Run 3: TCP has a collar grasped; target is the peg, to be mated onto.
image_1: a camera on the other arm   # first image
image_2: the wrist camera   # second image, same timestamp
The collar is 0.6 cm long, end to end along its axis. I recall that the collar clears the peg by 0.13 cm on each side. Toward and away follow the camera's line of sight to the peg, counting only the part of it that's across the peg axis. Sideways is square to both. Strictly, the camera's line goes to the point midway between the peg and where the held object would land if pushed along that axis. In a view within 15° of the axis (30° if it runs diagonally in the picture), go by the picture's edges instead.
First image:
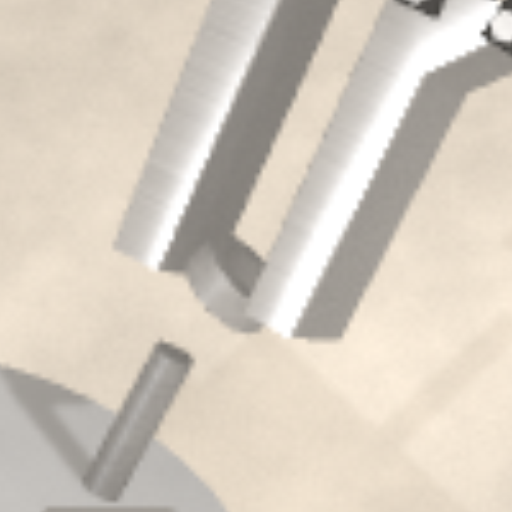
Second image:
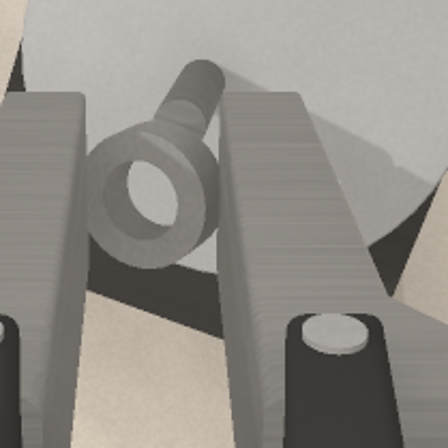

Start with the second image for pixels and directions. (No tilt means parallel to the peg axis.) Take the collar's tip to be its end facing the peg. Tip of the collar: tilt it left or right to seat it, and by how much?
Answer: Left by 16.0°
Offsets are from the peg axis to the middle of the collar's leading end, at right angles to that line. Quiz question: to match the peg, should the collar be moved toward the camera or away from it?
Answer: Toward it
